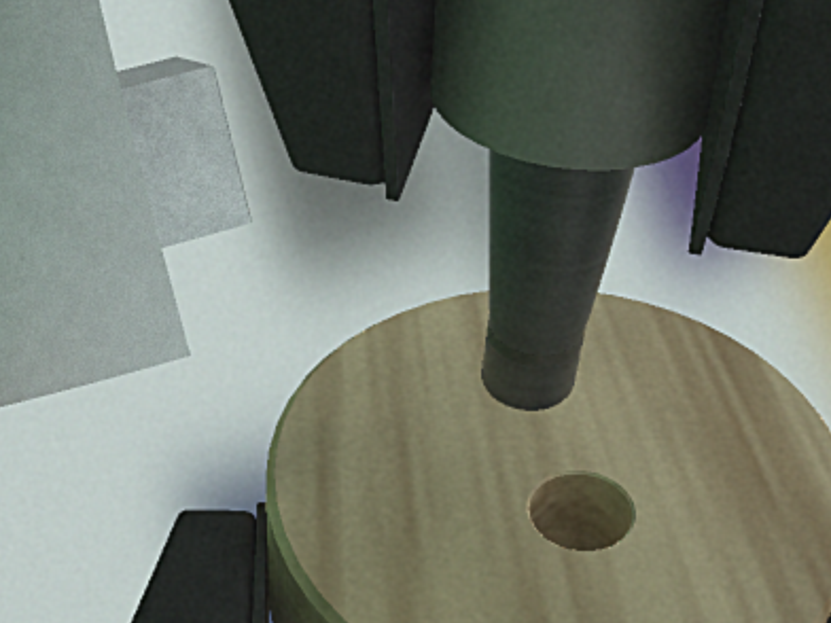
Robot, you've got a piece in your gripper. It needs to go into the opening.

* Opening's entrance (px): [581, 509]
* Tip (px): [527, 380]
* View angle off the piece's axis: 49 deg
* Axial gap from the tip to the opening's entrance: 9.1 mm
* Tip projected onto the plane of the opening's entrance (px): [513, 456]
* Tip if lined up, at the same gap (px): [601, 434]
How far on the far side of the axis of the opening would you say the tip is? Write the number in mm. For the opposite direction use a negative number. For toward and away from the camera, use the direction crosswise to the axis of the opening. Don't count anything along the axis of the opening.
4.8
